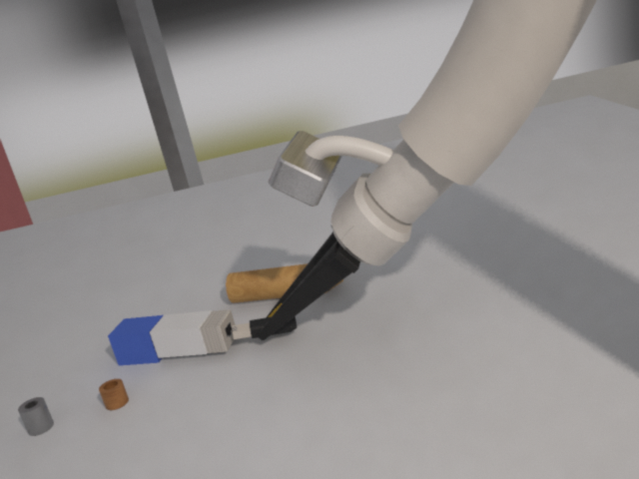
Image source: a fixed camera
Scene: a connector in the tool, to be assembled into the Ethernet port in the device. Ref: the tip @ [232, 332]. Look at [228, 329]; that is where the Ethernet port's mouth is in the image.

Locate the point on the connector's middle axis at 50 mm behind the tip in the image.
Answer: [291, 322]
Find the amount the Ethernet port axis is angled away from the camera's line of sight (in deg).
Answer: 66°
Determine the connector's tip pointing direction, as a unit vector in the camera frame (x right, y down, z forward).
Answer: [-0.98, 0.15, -0.09]
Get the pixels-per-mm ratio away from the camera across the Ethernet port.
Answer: 0.5
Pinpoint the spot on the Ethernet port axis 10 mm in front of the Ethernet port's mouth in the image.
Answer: [239, 328]
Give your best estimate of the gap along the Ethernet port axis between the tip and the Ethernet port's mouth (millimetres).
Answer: 4.2 mm
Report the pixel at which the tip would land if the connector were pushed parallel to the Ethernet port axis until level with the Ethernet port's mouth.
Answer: [228, 332]
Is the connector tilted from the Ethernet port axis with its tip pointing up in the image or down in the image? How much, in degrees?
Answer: Down, 5°
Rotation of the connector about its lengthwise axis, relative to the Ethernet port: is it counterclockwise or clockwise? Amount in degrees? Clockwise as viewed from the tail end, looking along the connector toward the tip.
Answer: Hard to tell from this view: probably between 26° clockwise and 8° counterclockwise. I'd look again from closer, or from another side.
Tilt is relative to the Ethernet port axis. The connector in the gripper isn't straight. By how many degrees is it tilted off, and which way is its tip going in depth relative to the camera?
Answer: 21°, tip toward the camera
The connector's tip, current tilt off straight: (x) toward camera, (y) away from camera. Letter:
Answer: x
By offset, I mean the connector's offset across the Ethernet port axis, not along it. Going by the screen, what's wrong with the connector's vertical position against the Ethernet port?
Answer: It's low
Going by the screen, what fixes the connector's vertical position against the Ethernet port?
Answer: Bring it higher
